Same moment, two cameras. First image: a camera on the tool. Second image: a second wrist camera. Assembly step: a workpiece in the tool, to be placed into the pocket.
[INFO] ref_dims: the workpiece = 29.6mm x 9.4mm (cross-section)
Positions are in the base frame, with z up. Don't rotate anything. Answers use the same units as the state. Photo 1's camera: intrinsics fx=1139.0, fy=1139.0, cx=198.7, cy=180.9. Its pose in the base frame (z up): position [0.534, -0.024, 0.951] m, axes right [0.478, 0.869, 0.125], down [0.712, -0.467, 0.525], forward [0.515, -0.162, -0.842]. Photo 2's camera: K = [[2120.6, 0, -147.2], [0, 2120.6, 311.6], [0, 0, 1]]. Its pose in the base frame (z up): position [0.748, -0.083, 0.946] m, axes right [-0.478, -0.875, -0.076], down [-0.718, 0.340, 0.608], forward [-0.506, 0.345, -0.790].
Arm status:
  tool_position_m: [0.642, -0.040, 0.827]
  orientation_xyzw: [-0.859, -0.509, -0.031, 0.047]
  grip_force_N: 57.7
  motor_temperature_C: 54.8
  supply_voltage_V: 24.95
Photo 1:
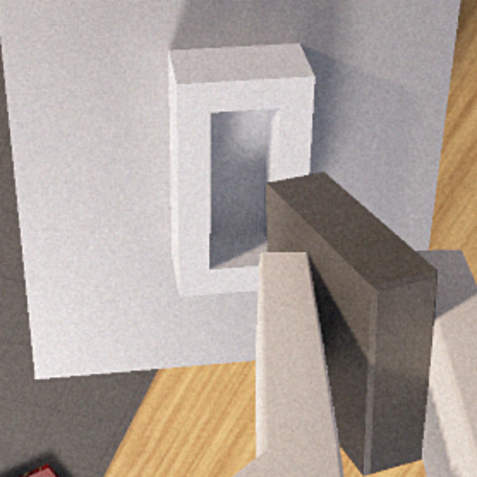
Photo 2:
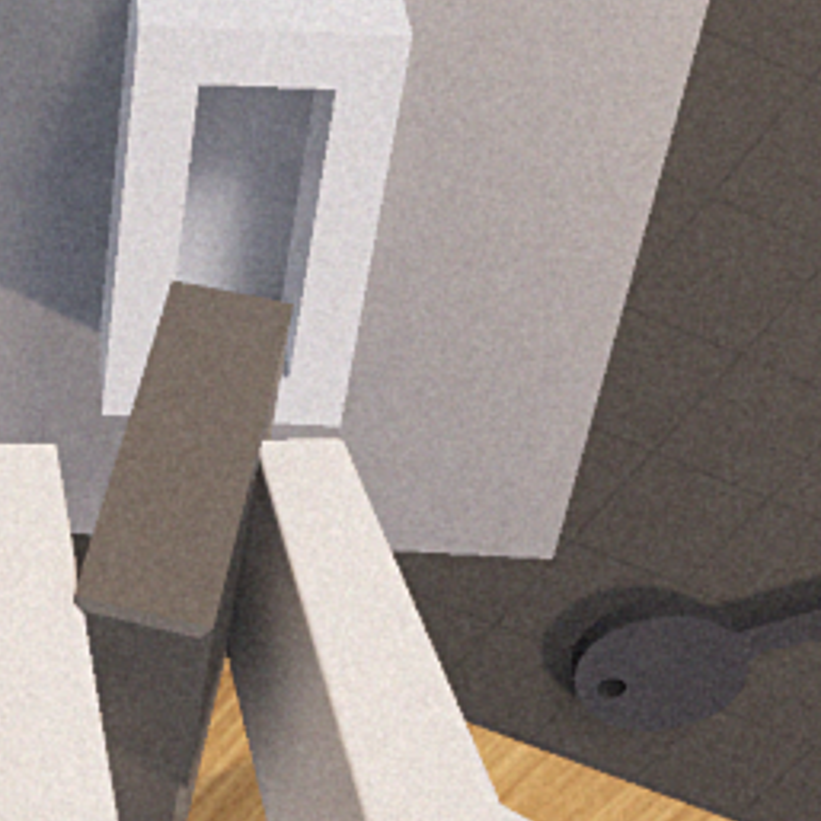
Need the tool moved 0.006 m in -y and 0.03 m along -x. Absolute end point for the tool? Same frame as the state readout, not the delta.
[0.612, -0.046, 0.827]
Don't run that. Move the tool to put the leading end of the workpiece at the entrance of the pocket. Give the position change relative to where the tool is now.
[-0.001, -0.004, -0.023]
